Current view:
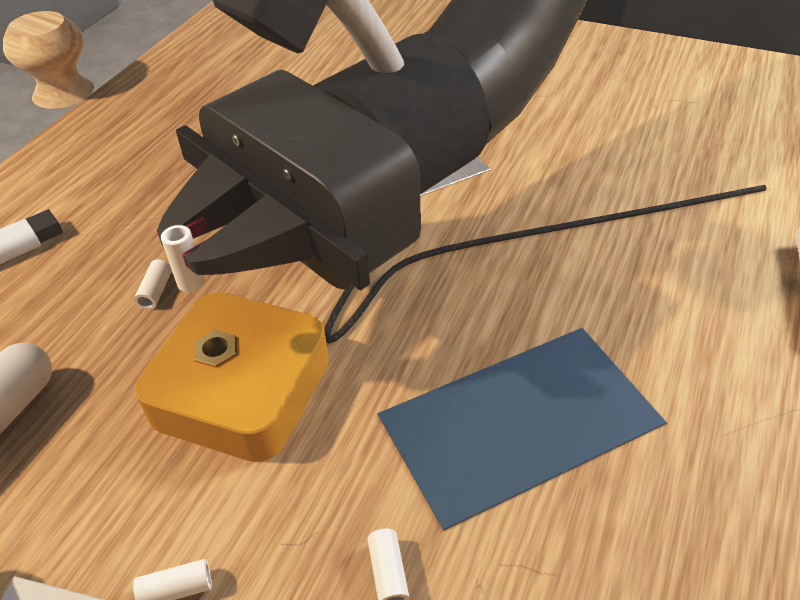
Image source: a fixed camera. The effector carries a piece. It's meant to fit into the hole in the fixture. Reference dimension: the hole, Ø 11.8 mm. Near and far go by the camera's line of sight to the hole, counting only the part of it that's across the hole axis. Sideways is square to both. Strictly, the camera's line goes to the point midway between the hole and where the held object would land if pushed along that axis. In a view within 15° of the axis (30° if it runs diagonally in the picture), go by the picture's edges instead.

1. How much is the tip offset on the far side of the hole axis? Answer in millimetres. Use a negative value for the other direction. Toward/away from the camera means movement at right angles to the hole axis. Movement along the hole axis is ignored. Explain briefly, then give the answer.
Tip at (191, 282), hole at (215, 346)
Gap along the axis ≈ 40.2 mm
Pushed straight in, it lands at (211, 344)
Its miss has a component of 3.4 px further from the camera
Scale that way ≈ 1.62 px/mm
Offset = 3.4 / 1.62 = 2.1 mm
So: 2.1
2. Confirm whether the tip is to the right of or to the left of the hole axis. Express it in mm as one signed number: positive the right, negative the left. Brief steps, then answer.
Tip at (191, 282), hole at (215, 346)
Gap along the axis ≈ 40.2 mm
Pushed straight in, it lands at (211, 344)
Its miss has a component of 2.3 px to the left
Scale that way ≈ 2.27 px/mm
Offset = 2.3 / 2.27 = 1.0 mm
So: -1.0
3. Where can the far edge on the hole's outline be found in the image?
(212, 337)
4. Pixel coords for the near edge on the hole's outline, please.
(218, 356)
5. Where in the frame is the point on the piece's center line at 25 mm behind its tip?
(176, 236)
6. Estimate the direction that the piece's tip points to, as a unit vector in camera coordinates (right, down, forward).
[0.04, 0.69, 0.72]
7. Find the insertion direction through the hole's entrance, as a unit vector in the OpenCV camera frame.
[0.03, 0.69, 0.72]
